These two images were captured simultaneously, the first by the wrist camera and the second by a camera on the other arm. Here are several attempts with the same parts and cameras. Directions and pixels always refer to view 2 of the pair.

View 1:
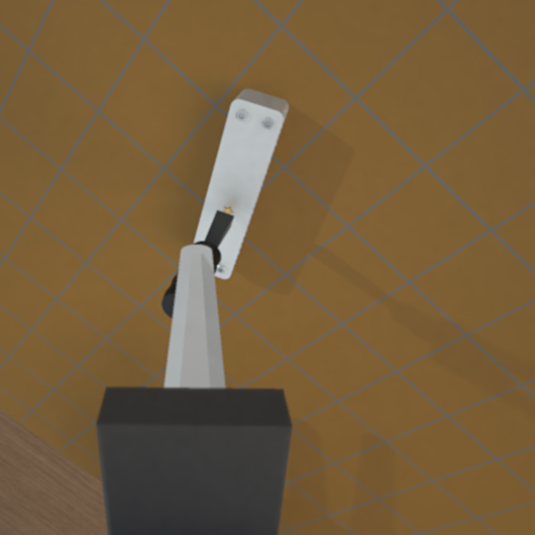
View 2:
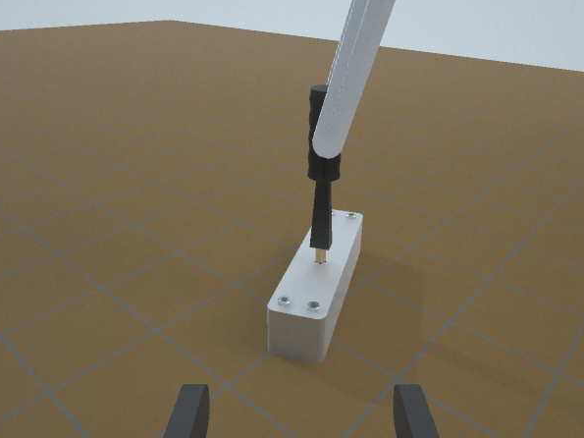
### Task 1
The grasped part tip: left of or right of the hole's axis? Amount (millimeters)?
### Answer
0.0 mm

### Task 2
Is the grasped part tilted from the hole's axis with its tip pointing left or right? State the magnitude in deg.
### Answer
right, 0.2 degrees

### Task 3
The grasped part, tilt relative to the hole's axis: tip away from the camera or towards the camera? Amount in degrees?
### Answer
away, 0.2 degrees

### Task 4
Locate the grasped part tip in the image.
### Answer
(320, 260)

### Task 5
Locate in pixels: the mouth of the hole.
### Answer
(320, 260)

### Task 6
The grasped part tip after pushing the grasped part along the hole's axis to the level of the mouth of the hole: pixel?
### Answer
(320, 260)

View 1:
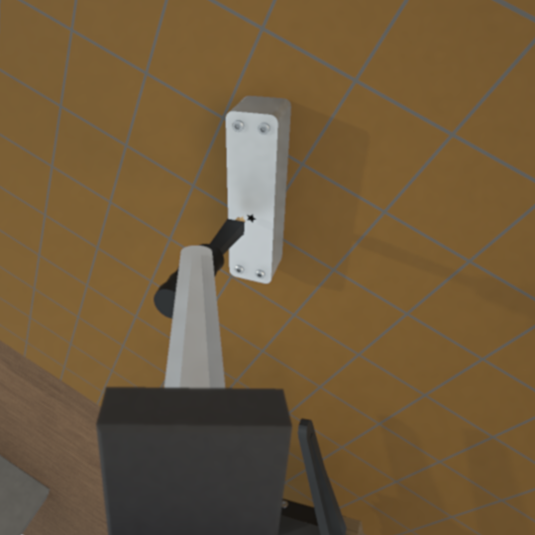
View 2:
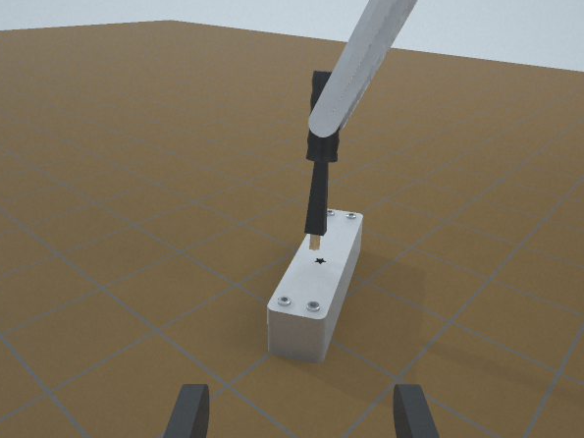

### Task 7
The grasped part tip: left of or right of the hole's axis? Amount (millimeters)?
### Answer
left, 2.7 mm

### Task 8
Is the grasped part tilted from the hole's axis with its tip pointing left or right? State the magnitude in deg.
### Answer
left, 2.4 degrees

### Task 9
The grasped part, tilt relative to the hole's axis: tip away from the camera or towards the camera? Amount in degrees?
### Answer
towards, 8.3 degrees

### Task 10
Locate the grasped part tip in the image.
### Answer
(314, 248)

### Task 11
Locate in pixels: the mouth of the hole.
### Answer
(320, 260)

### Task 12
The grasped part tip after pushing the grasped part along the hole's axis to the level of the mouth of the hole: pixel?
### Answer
(313, 258)

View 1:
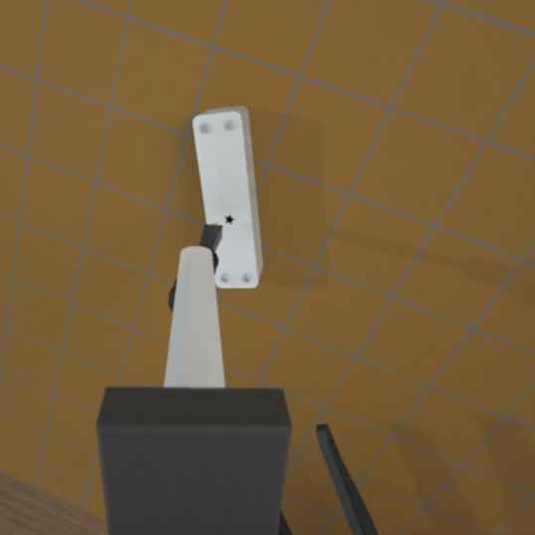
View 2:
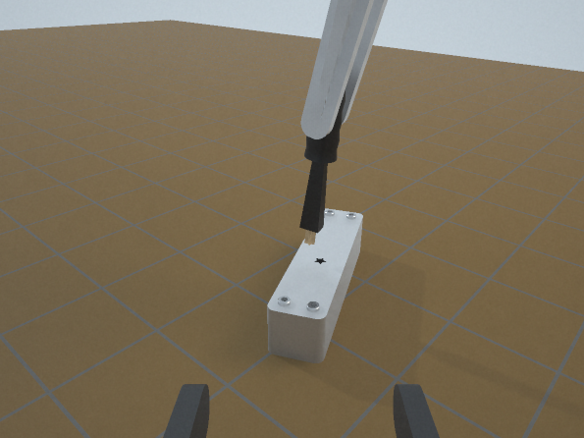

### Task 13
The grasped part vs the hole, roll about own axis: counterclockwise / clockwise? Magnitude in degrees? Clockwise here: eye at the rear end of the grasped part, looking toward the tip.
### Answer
clockwise, 9.0 degrees

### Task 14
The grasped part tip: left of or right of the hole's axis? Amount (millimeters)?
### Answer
left, 4.6 mm

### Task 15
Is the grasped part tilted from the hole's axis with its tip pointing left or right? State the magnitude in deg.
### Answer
left, 4.6 degrees

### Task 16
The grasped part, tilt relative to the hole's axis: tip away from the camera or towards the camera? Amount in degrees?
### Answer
away, 1.3 degrees

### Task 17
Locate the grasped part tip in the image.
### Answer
(309, 242)

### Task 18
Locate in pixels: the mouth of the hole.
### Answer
(320, 260)

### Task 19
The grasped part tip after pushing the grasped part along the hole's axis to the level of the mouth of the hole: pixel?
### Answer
(309, 258)

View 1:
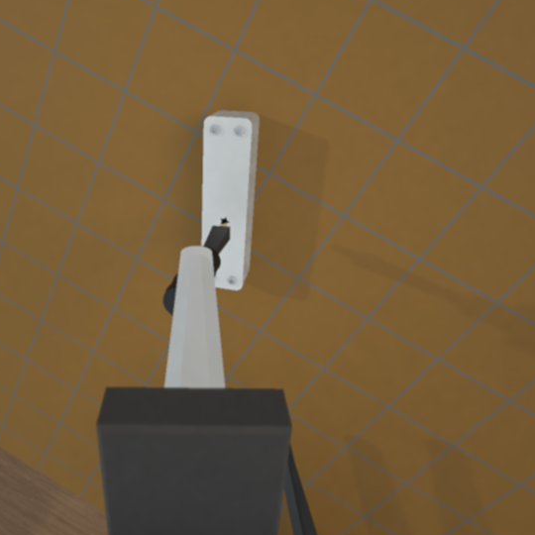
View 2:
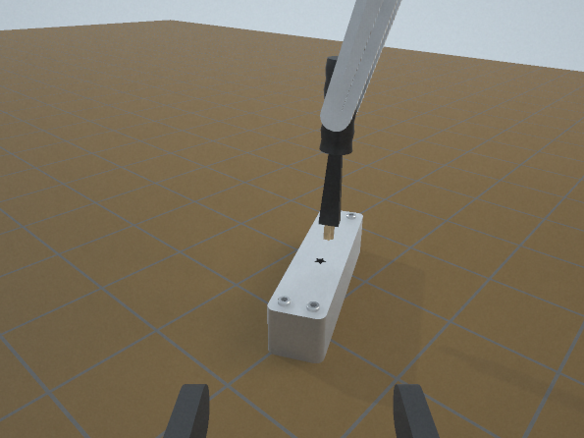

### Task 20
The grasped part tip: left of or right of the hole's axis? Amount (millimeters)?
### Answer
right, 2.7 mm

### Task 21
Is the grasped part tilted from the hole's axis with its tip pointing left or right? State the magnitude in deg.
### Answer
left, 1.9 degrees

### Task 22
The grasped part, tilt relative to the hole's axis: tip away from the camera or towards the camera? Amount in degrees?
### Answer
towards, 0.7 degrees

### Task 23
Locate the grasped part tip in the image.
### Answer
(328, 238)

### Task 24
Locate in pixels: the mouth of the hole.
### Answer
(320, 260)

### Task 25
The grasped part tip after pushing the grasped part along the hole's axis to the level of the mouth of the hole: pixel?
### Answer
(326, 259)
